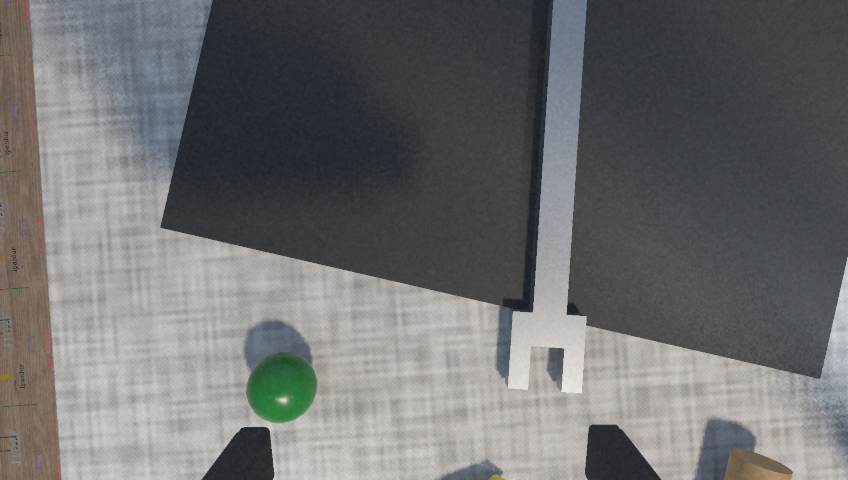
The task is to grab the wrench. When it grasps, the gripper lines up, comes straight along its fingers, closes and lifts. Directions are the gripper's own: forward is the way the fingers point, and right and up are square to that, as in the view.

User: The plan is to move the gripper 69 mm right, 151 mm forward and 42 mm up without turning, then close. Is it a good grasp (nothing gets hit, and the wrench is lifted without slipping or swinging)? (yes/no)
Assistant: yes

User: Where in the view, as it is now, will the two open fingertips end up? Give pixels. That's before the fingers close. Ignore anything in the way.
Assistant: [485, 185] and [630, 184]

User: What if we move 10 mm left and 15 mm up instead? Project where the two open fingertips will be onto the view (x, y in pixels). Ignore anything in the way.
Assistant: [223, 399] and [546, 396]

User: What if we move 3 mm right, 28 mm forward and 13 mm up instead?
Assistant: [309, 349] and [569, 346]
